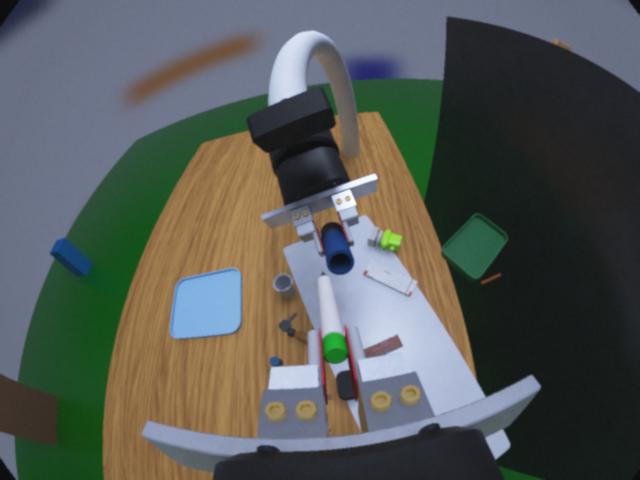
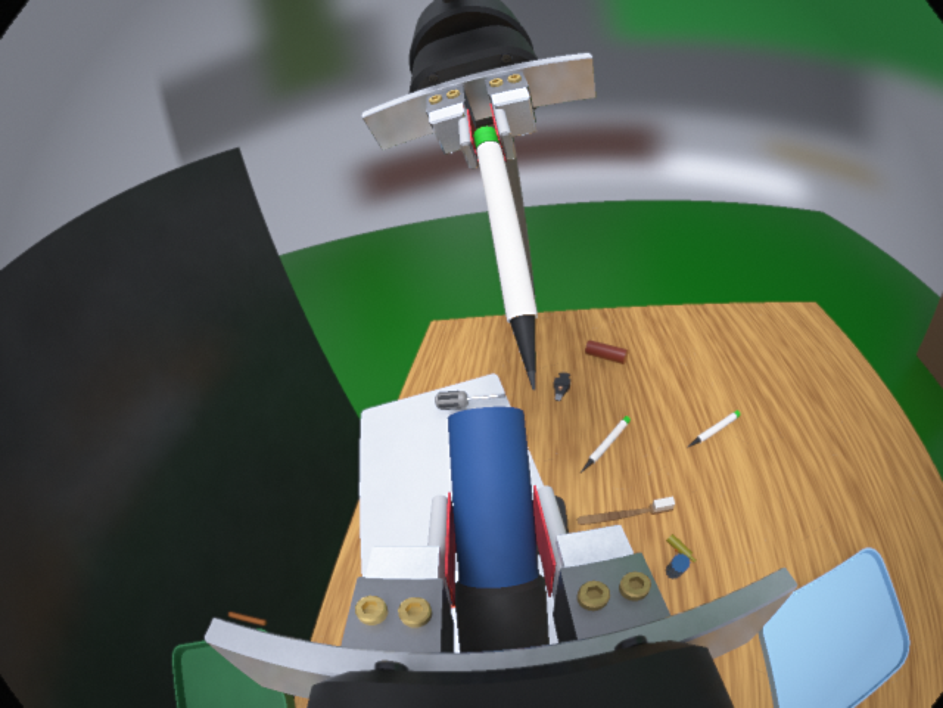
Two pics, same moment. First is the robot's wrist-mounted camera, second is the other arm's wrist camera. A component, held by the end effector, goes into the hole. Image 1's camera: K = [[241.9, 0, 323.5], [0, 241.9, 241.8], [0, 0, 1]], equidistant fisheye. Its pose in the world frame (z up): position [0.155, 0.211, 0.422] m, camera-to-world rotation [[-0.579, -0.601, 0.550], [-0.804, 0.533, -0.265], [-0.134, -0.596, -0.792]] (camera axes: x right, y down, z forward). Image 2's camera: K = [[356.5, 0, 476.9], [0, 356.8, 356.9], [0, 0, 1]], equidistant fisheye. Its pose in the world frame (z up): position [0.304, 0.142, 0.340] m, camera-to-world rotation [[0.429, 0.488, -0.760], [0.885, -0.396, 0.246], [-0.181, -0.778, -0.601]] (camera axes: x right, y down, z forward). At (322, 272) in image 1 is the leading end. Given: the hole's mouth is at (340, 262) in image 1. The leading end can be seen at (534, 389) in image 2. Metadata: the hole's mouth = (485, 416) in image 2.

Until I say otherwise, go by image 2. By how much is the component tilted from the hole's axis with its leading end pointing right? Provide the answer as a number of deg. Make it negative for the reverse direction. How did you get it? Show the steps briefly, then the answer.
Leading end at (534, 389)
50 mm back along its center line: (506, 235)
If it were straight, that would be at (513, 249)
The difference has a component of 5.8 px left
At about 2.99 px/mm, that's 5.8 / 2.99 = 1.9 mm
Its rear end leans asin(1.9 / 50) = 2° that way, so its leading end points right
Answer: 2
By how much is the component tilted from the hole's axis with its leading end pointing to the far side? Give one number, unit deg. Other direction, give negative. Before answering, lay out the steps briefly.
Leading end at (534, 389)
50 mm back along its center line: (506, 235)
If it were straight, that would be at (513, 249)
The difference has a component of 17.1 px to the near side
At about 1.88 px/mm, that's 17.1 / 1.88 = 9.1 mm
Its rear end leans asin(9.1 / 50) = 10° that way, so its leading end points to the far side
Answer: 10
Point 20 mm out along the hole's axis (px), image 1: (344, 275)
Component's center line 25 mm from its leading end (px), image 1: (324, 284)
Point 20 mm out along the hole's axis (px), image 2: (480, 349)
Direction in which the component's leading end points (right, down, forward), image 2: [0.13, 0.97, -0.20]
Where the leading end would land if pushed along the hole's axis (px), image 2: (536, 411)
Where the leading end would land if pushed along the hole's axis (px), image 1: (322, 268)
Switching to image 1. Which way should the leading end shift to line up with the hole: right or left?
Right
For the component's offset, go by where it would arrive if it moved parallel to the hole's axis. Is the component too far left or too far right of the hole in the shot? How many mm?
Left, 14.2 mm
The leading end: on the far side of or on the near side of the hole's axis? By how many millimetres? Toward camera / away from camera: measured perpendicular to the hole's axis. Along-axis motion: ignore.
Far side, 1.7 mm
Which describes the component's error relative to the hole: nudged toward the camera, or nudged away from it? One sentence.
It's nudged away from the camera.
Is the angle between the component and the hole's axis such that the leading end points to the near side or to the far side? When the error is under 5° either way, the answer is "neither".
Far side
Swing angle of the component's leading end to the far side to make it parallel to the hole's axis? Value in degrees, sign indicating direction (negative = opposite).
-11
